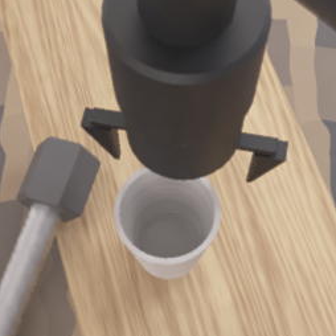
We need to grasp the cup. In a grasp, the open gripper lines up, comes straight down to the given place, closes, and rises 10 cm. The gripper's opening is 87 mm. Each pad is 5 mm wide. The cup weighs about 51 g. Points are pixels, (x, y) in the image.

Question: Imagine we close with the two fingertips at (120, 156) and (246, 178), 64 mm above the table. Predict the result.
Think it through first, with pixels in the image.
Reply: Way in: clear.
Between the pads: nothing. They close 3 mm to the side of it.
Answer: The fingers miss it, and close on air.
